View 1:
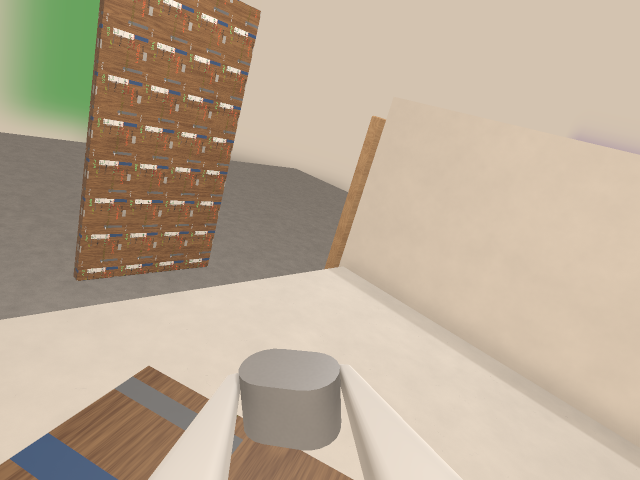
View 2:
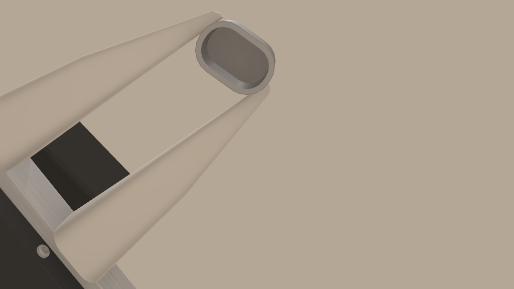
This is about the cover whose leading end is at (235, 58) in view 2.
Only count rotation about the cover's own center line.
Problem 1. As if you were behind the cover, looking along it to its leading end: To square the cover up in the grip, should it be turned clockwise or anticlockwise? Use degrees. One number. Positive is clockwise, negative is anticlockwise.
-19.7
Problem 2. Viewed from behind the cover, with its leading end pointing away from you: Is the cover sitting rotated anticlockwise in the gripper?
no
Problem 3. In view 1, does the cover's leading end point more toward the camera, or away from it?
away
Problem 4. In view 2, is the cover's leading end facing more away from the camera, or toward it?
toward
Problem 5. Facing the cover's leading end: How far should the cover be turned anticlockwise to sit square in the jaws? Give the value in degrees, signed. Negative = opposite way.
-19.7
